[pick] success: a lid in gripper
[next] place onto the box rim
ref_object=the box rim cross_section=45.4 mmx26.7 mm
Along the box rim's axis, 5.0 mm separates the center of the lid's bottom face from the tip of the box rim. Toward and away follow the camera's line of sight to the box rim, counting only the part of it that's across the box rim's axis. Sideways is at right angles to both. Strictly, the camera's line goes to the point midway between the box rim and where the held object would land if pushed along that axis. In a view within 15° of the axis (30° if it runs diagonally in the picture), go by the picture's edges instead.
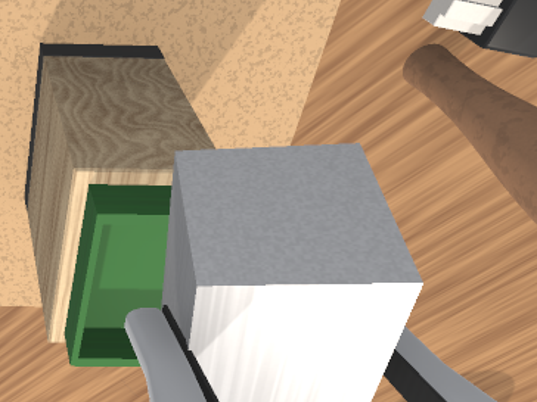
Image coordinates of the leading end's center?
[246, 245]
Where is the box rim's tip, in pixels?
[140, 297]
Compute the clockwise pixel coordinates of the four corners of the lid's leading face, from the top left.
[174, 149], [359, 142], [305, 324], [159, 325]
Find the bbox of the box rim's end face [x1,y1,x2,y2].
[70, 213, 224, 367]
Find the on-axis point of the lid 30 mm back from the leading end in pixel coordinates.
[273, 361]
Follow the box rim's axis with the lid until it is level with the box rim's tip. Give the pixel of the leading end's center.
[238, 231]
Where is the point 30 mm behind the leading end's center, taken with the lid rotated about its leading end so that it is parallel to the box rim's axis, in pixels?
[300, 348]
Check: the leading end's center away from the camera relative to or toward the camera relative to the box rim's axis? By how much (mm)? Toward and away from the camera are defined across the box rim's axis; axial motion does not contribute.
Toward, 7.9 mm
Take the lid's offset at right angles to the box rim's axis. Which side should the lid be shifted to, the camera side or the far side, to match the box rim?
The far side, 7.9 mm.
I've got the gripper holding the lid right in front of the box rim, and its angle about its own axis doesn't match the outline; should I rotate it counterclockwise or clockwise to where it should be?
Rotate it 9.1° clockwise.
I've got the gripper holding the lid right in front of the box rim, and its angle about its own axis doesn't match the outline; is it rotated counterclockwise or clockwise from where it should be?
It's rotated 9.1° counterclockwise from where it should be.
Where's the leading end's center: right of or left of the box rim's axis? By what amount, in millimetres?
Right, 24.4 mm
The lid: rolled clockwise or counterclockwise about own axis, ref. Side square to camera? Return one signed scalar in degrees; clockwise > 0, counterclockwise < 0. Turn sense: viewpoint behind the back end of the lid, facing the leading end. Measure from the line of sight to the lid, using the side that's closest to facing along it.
16.3
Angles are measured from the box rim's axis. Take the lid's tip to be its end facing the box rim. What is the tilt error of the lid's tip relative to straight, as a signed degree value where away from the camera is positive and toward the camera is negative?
-3.2°
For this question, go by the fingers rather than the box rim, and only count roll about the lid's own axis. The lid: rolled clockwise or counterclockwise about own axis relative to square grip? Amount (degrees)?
Counterclockwise, 9.5 deg
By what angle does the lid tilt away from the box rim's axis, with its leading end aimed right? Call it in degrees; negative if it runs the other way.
9.5
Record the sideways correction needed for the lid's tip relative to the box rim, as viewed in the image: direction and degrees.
Left, 9.5°
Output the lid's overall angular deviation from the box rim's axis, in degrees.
10.0 deg
